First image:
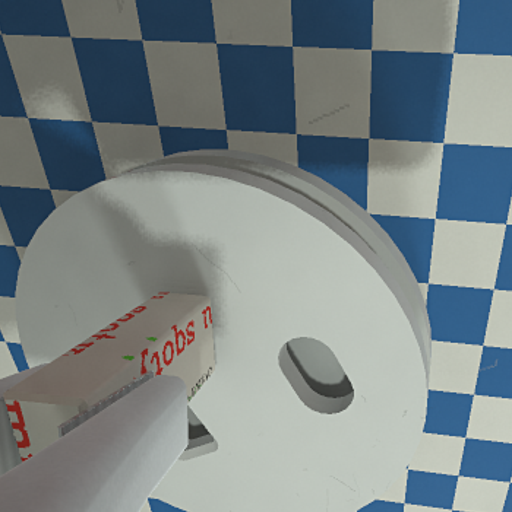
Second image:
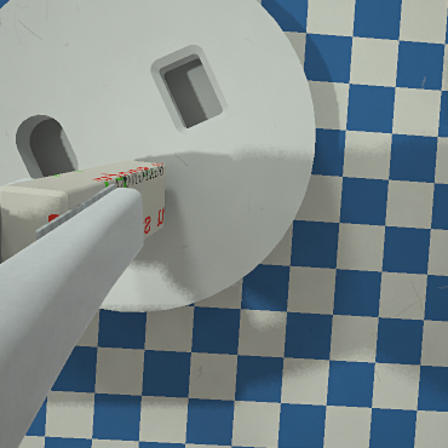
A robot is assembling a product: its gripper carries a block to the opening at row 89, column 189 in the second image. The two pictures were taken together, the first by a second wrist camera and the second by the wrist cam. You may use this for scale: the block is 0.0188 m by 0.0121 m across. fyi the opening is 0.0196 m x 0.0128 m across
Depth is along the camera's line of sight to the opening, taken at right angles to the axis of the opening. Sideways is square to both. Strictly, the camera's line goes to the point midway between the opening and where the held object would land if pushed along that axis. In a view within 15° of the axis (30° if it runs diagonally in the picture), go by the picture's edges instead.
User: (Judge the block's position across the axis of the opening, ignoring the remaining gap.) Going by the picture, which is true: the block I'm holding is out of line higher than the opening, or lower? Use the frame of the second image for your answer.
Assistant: lower
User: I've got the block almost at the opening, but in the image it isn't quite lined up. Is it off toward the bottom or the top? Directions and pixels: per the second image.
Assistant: bottom
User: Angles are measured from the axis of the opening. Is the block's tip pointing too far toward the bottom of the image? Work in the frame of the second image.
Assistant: No
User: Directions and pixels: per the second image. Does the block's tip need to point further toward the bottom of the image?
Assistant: Yes
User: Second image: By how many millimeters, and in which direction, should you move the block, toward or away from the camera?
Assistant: 0.9 mm toward the camera
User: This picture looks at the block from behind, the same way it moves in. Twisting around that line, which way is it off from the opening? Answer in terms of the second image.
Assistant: Clockwise.
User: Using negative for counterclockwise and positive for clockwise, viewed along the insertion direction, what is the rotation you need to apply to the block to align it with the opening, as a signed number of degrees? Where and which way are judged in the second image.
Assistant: -29°
